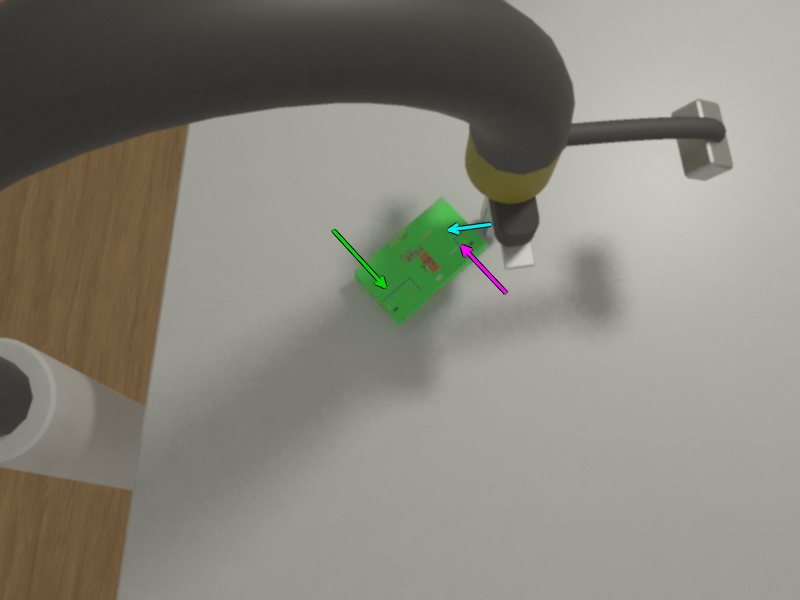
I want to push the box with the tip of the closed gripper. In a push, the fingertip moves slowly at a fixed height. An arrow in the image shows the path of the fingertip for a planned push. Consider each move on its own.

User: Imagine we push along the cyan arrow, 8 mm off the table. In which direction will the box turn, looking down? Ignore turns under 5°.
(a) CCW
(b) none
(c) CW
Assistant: a

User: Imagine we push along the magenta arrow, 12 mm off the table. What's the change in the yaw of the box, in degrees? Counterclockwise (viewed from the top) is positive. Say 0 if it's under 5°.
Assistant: 20
